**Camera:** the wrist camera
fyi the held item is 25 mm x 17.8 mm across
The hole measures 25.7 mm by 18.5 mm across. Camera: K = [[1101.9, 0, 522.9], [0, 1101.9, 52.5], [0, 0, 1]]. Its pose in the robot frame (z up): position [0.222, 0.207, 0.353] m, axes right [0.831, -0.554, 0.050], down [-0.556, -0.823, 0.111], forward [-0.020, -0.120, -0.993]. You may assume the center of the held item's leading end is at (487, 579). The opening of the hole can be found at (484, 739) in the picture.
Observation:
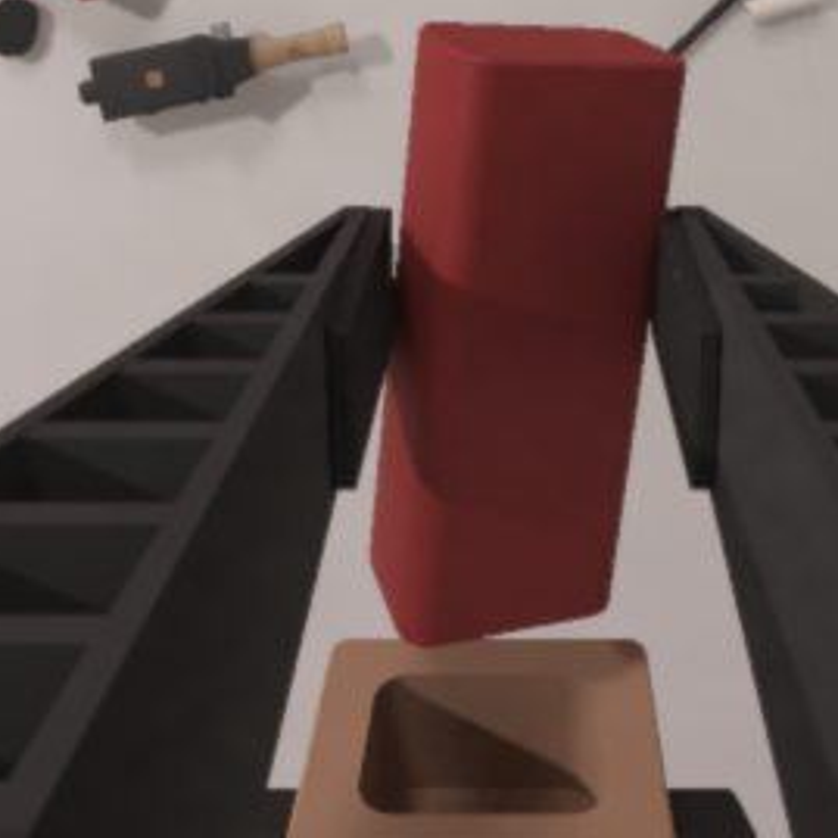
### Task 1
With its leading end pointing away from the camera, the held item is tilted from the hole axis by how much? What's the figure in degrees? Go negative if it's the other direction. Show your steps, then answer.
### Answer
If it were straight, the held item would be seen about 53° from end-on
It's seen about 53° from end-on
Its tail end leans 53 - 53 = 0°
Answer: 0

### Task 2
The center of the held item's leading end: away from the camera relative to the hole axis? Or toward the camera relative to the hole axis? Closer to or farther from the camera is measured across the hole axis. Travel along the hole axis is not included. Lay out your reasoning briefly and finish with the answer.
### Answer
Leading end at (487, 579), hole at (484, 739)
Gap along the axis ≈ 12.5 mm
Pushed straight in, it lands at (488, 674)
Its miss has a component of 64.4 px away from the camera
Scale that way ≈ 6.99 px/mm
Offset = 64.4 / 6.99 = 9.2 mm
Answer: Away

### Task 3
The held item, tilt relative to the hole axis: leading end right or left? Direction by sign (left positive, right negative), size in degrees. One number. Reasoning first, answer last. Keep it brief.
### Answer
Leading end at (487, 579)
50 mm back along its center line: (537, 162)
If it were straight, that would be at (484, 159)
The difference has a component of 52.9 px right
At about 9.53 px/mm, that's 52.9 / 9.53 = 5.6 mm
Its tail end leans asin(5.6 / 50) = 6° that way, so its leading end points left
Answer: 6

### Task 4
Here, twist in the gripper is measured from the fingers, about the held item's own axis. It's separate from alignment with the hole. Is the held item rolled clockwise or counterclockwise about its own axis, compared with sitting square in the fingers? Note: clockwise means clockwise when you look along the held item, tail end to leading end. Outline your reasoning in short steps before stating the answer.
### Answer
Across its leading end, its midline runs from (385, 597) to (582, 563)
Square in the fingers, that would run from (382, 569) to (592, 590)
So it's rolled about 22° counterclockwise
Answer: Counterclockwise

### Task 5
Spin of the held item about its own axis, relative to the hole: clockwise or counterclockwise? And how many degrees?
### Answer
Counterclockwise, 22 degrees

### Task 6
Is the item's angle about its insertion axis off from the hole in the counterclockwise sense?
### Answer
Yes.

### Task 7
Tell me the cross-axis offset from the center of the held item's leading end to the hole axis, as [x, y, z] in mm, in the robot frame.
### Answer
[-1.0, -0.4, 9.2]

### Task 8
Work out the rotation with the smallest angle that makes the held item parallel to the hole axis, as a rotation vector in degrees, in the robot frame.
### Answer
[0, 0, 6]

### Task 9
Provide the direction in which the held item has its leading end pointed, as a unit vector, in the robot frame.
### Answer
[-0.64, -0.76, -0.10]
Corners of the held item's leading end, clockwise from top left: (366, 548), (554, 519), (615, 612), (406, 653)
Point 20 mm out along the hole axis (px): (483, 576)
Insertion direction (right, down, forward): [0.00, 0.98, 0.21]
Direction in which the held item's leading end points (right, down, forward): [-0.11, 0.97, 0.20]
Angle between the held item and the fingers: 90 degrees
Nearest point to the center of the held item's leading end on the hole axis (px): (483, 638)
